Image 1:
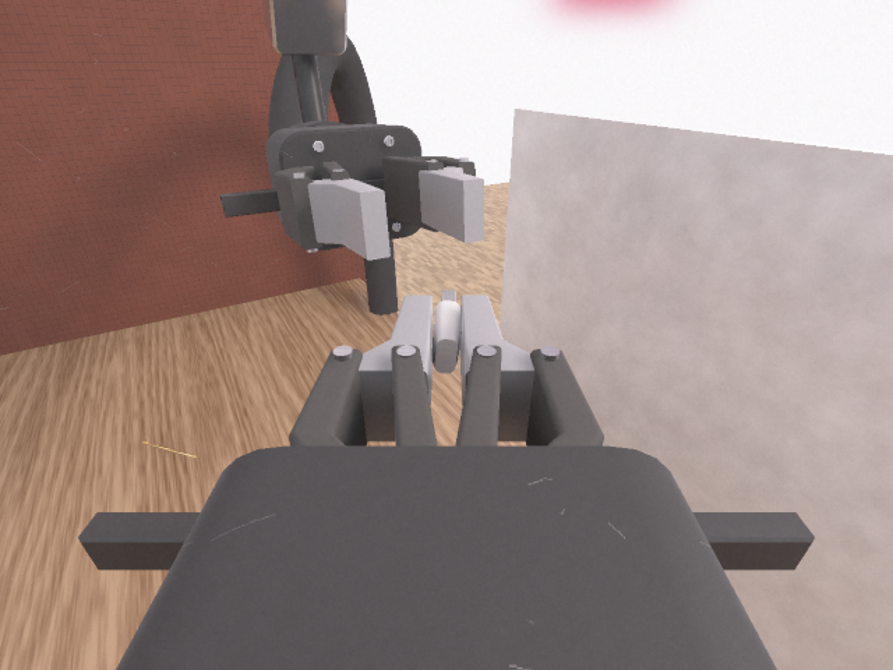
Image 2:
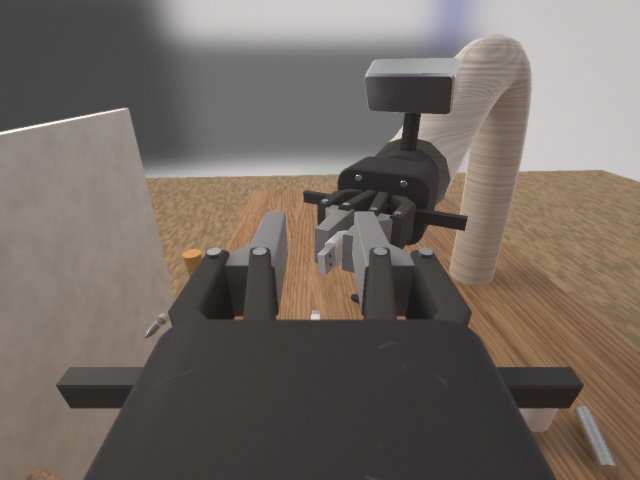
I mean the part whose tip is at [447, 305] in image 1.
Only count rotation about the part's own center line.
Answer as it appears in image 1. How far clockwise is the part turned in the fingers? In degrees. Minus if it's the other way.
6
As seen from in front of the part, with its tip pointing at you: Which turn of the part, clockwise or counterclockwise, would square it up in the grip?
Clockwise
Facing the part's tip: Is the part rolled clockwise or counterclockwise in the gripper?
Counterclockwise
